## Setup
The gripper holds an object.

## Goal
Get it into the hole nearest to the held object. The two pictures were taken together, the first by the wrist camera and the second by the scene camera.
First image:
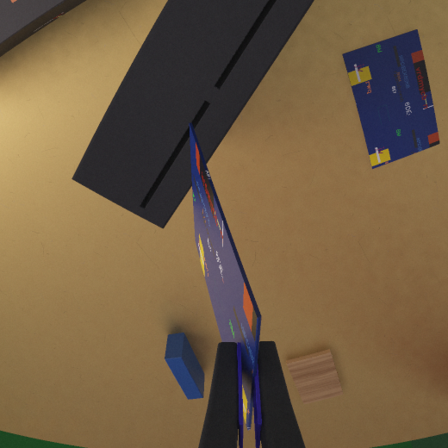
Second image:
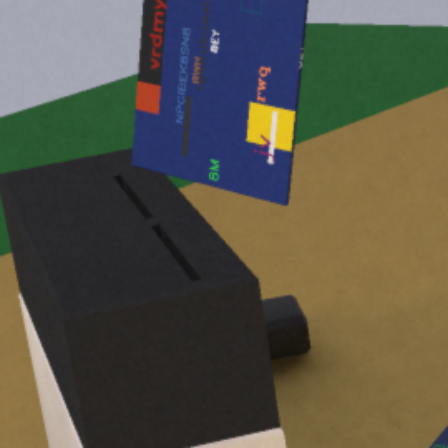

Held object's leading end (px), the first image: (193, 186)
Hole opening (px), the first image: (172, 158)
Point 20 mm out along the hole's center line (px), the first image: (166, 180)
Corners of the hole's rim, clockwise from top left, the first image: (205, 101), (210, 104), (144, 208), (140, 206)
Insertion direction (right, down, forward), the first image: [0.00, -0.33, 0.94]
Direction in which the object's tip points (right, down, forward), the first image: [-0.22, -0.42, 0.88]
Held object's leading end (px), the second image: (206, 184)
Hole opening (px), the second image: (175, 250)
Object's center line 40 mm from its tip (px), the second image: (220, 18)
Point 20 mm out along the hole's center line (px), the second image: (162, 171)
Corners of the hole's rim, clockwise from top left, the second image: (150, 225), (159, 223), (202, 278), (192, 280)
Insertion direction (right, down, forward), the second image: [0.14, 0.92, 0.36]
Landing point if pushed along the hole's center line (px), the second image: (215, 241)
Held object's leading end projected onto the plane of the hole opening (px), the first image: (195, 169)
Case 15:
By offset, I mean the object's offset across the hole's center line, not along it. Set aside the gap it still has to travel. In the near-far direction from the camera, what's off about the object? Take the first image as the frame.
It's too far from the camera.
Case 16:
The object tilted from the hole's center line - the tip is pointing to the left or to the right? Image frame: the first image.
Left
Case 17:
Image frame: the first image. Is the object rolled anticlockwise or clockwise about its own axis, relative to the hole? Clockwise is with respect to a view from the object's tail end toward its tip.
Anticlockwise
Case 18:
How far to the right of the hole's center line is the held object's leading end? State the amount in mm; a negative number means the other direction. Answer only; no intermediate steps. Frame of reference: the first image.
10
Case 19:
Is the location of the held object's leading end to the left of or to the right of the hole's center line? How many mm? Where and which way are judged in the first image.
Right, 10 mm
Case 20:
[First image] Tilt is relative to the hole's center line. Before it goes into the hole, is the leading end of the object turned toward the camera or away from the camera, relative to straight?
toward
